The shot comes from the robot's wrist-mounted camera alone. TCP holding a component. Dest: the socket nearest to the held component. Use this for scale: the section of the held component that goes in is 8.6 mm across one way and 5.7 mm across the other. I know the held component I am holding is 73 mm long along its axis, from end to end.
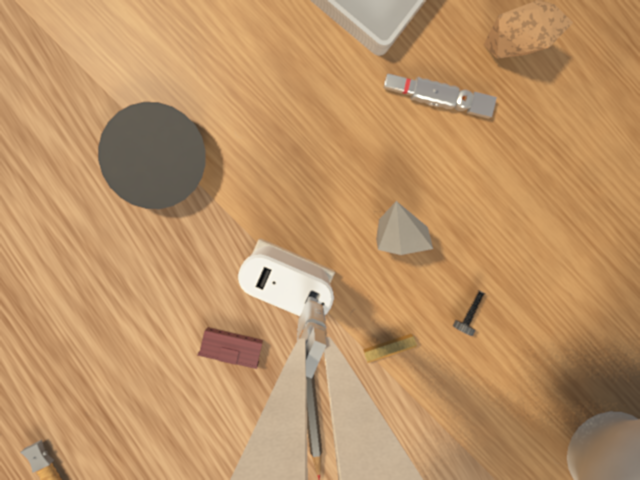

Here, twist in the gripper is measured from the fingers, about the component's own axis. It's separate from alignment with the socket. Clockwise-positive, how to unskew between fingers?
-26.9°

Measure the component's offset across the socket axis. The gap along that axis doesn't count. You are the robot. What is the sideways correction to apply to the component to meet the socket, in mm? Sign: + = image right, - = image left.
+1 mm

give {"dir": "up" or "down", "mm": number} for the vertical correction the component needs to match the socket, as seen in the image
{"dir": "up", "mm": 3}
